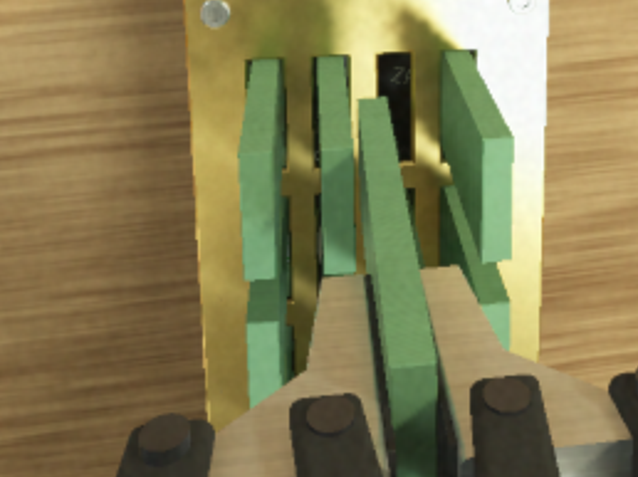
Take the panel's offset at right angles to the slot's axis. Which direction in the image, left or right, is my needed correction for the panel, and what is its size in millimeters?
Right, 5.3 mm

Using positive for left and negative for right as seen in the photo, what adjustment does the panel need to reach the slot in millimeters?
-5.3 mm

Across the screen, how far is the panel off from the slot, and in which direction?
5.3 mm to the left

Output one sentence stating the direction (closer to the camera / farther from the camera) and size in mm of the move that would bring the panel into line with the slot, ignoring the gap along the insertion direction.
Move it 2.3 mm farther from the camera.

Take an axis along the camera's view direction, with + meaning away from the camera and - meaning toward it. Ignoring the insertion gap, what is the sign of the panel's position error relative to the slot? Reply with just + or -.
-

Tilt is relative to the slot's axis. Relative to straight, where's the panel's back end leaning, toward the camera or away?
It's leaning away from the camera.
